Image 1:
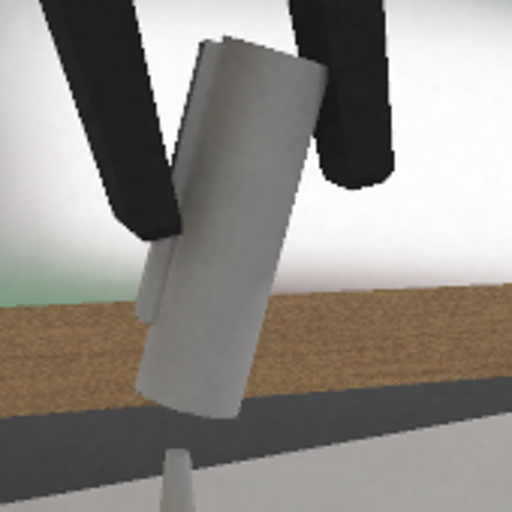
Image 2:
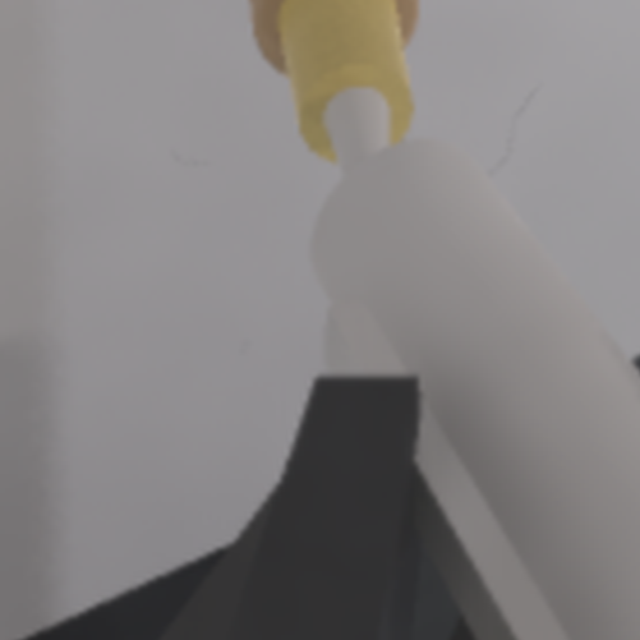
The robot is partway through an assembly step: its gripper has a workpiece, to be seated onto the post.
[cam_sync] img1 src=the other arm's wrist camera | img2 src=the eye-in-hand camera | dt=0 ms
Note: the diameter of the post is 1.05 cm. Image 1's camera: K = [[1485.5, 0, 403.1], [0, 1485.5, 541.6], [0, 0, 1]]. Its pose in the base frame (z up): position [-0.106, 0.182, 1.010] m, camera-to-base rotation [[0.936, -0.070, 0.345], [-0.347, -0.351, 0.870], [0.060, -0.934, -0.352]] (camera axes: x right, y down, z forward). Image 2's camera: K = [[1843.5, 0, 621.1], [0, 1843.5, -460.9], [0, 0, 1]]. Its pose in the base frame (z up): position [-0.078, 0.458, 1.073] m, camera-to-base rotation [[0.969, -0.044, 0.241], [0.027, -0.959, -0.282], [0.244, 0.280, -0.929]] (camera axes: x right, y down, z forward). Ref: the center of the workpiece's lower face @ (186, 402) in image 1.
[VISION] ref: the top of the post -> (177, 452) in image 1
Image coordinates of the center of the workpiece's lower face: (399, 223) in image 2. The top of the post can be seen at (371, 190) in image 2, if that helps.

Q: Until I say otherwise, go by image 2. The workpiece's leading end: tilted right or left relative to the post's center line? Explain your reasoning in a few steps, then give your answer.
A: Leading end at (399, 223)
30 mm back along its center line: (585, 499)
If it were straight, that would be at (467, 541)
The difference has a component of 125.6 px right
At about 17.06 px/mm, that's 125.6 / 17.06 = 7.4 mm
Its rear end leans asin(7.4 / 30) = 14° that way, so its leading end points left
Answer: Left
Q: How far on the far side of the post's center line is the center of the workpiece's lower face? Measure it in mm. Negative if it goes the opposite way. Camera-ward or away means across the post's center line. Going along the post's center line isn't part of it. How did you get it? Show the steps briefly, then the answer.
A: Image 2: leading end at (399, 223), post at (371, 190)
Image 1: leading end at (186, 402), post at (177, 452)
Let g be the gap along the axis, d the offset away from image 2's camera, and s the offset to the right in image 2
s ≈ 1.6 mm
In image 2 it looks 2.8 mm out along the axis: 0.59 g + 0.81 d - 0.01 s = 2.8
In image 1 it looks 6.6 mm out along the axis: 0.95 g - 0.28 d + 0.11 s = 6.6
Solving: g = 6.4 mm, d = -1.2 mm
Answer: -1.2
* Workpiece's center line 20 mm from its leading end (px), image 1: (224, 255)
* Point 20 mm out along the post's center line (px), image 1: (178, 303)
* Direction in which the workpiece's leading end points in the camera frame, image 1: [-0.28, 0.93, 0.24]
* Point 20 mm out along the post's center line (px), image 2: (406, 371)
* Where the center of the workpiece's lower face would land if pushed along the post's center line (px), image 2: (389, 171)
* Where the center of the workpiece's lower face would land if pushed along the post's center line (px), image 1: (185, 448)
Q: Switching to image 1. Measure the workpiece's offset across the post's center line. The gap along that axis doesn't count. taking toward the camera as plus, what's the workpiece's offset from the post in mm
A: -1.7 mm
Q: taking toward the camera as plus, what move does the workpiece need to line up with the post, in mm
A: +1.7 mm
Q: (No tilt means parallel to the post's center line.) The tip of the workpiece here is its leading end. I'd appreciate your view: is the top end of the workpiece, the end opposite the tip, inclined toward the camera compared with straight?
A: No
